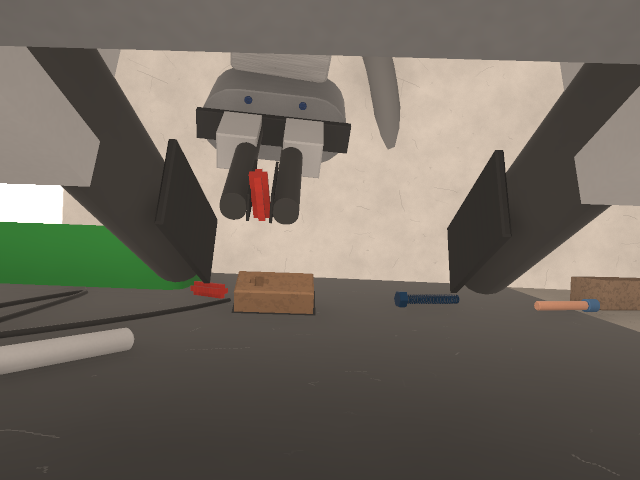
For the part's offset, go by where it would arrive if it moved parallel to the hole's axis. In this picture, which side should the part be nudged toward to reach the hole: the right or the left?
It should be nudged toward the left.

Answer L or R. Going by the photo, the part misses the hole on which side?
R

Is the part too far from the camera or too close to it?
Too far from the camera, by 5.7 mm.

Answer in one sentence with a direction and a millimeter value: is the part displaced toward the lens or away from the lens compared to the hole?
It is displaced 5.7 mm away from the lens.

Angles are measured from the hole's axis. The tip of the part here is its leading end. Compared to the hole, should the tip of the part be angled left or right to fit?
Left.

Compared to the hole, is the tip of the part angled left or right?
Right.

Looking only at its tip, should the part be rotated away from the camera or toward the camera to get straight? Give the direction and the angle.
Toward the camera, 10°
